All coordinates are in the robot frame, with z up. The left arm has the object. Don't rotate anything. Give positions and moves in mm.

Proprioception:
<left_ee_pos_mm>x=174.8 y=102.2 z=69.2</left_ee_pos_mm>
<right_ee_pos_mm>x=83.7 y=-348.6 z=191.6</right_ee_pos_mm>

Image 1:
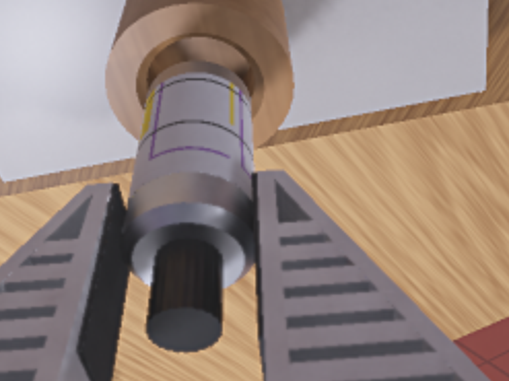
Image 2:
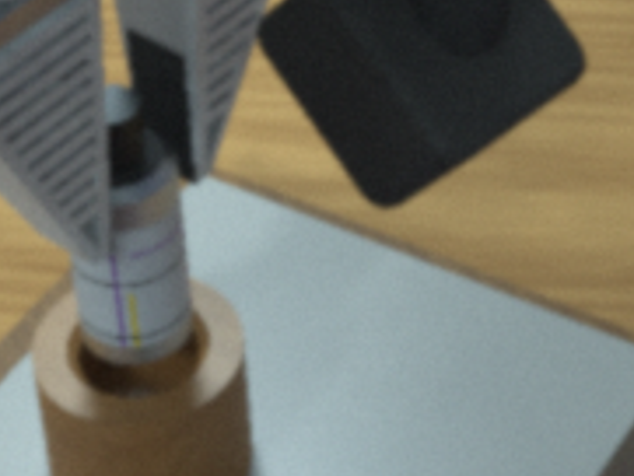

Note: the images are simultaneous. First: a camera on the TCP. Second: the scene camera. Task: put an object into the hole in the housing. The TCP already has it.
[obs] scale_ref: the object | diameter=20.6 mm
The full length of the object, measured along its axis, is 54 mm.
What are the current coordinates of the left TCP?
x=174.8 y=102.2 z=69.2
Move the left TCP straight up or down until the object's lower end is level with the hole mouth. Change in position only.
x=0.0 y=0.0 z=-4.2
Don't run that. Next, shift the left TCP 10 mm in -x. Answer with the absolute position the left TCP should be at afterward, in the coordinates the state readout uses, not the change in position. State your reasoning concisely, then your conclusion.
Now at x=174.8 y=102.2 z=69.2
Move by x=-10.0 y=0.0 z=0.0
x: 174.8 - 10.0 = 164.8
y: 102.2 + 0.0 = 102.2
z: 69.2 + 0.0 = 69.2
So: x=164.8 y=102.2 z=69.2
